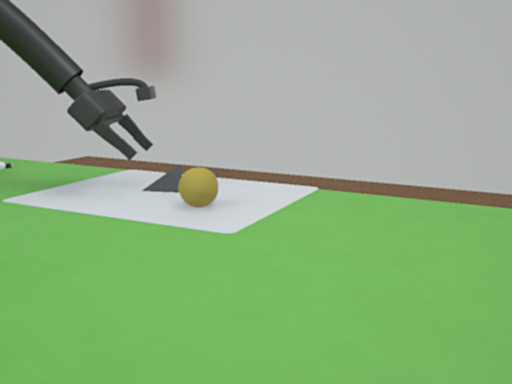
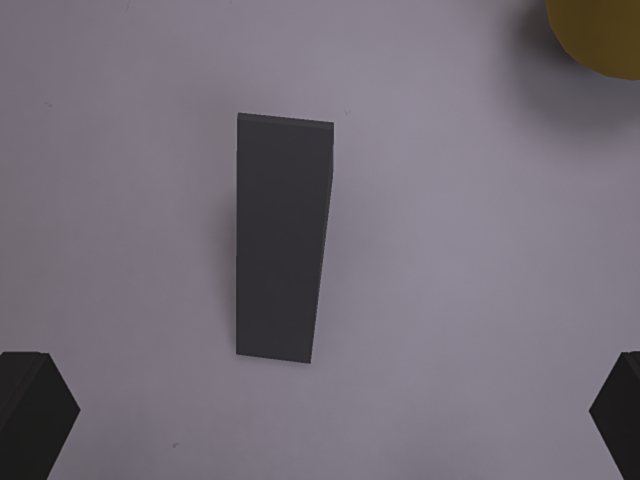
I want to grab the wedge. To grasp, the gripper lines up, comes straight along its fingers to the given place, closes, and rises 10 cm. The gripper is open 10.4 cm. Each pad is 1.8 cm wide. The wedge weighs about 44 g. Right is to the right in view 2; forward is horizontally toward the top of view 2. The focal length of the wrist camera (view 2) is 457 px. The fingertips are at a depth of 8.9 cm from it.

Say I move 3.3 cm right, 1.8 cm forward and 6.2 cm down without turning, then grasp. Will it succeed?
No

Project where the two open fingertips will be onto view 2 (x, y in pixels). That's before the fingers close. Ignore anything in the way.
[272, 299] and [587, 298]

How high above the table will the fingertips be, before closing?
1.3 cm

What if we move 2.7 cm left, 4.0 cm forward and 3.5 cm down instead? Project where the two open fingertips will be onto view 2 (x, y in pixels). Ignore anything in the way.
[54, 218] and [419, 215]

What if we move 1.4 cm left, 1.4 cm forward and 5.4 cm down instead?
[123, 311] and [452, 310]

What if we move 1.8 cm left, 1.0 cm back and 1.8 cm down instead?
[34, 413] and [481, 414]
